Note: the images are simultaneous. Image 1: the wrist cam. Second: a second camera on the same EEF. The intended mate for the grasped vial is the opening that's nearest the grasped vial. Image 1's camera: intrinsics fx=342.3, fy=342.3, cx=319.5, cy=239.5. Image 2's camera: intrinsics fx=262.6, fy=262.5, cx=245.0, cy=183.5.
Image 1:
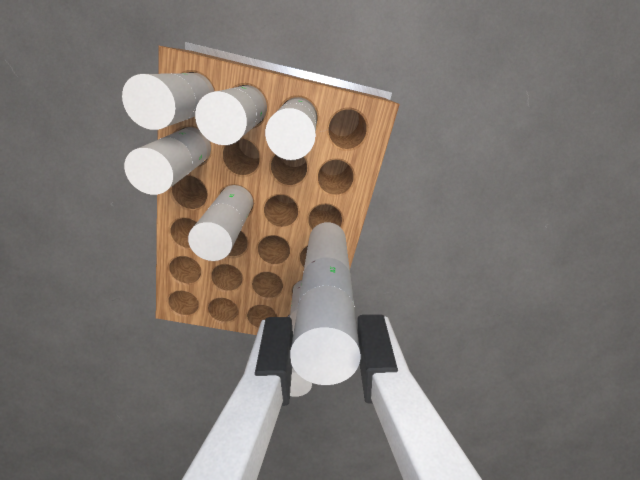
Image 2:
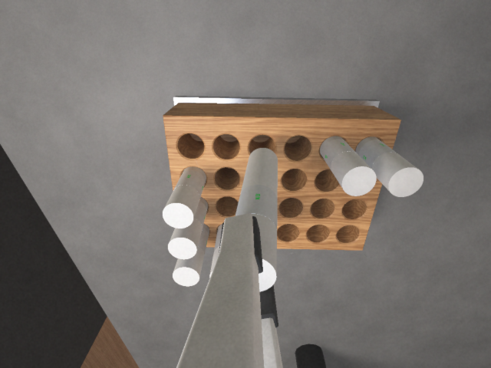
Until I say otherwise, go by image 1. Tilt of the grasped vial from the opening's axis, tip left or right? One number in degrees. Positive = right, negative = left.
1

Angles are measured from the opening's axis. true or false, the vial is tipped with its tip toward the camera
false

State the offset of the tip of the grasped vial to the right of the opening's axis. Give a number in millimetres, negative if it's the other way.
1.0
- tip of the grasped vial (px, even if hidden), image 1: (327, 239)
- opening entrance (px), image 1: (325, 220)
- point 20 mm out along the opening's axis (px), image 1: (325, 232)
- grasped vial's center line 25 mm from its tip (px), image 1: (327, 254)
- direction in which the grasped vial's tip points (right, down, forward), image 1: [0.03, -0.35, 0.94]
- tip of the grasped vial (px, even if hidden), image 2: (263, 160)
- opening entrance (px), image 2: (262, 148)
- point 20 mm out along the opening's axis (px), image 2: (263, 156)
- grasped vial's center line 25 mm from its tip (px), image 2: (261, 176)
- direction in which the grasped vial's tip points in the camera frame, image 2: [0.11, -0.51, 0.85]
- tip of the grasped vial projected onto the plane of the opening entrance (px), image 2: (261, 147)
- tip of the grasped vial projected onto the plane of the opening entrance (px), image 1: (326, 220)
